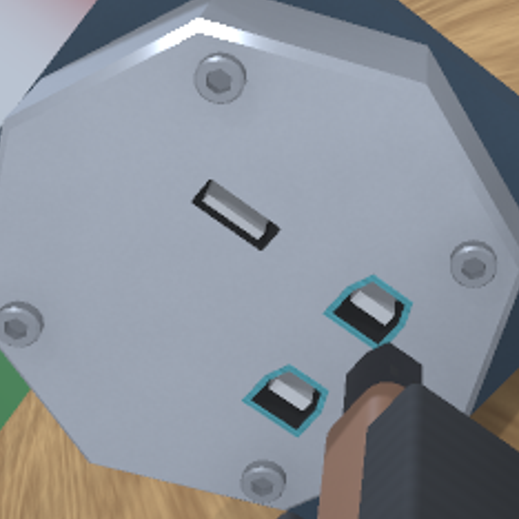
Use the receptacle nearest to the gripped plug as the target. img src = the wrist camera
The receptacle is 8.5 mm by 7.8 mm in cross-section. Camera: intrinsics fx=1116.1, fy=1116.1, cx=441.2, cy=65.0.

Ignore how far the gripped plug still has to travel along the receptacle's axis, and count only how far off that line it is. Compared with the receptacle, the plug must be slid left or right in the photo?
Left
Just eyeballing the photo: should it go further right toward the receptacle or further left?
It should go further left.
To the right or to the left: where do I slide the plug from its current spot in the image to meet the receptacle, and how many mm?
To the left, 2.9 mm
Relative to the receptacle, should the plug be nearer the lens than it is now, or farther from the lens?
Farther
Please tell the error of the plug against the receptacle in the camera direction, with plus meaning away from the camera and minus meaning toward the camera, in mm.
-1.4 mm
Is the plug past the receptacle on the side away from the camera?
No
